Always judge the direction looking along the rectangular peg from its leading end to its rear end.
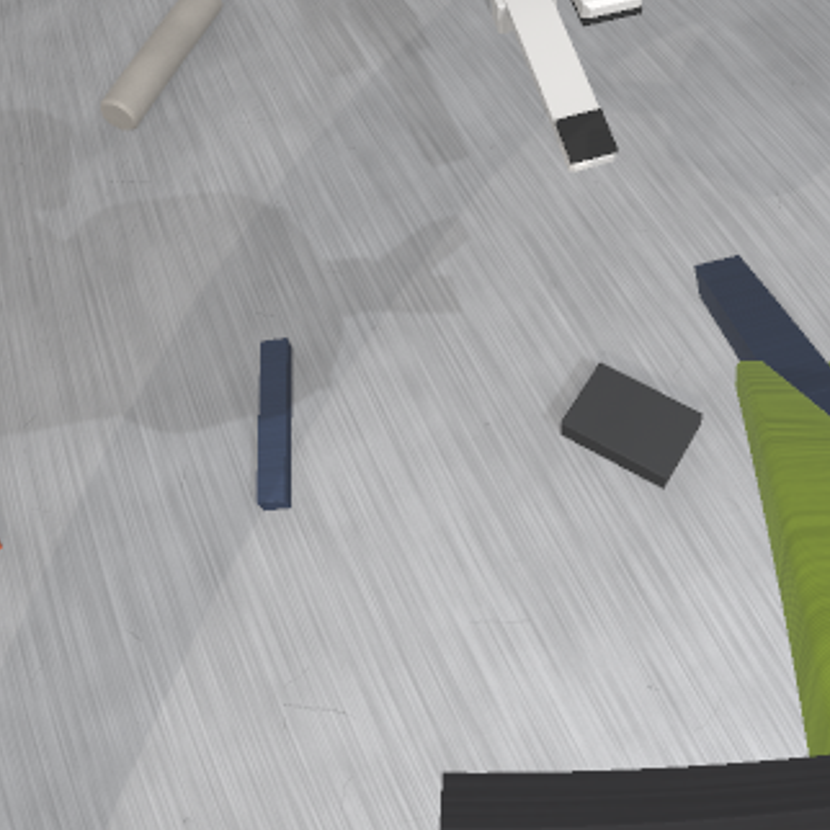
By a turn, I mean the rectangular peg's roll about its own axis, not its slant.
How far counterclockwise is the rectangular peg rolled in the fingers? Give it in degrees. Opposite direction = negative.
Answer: -15.2
